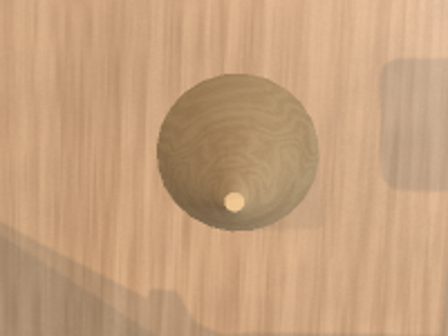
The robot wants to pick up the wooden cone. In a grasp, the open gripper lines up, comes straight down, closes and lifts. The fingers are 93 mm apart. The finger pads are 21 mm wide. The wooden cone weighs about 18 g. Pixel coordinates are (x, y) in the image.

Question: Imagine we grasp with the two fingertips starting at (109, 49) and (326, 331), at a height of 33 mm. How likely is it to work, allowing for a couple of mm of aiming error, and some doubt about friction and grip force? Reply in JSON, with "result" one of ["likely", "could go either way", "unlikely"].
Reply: {"result": "likely"}
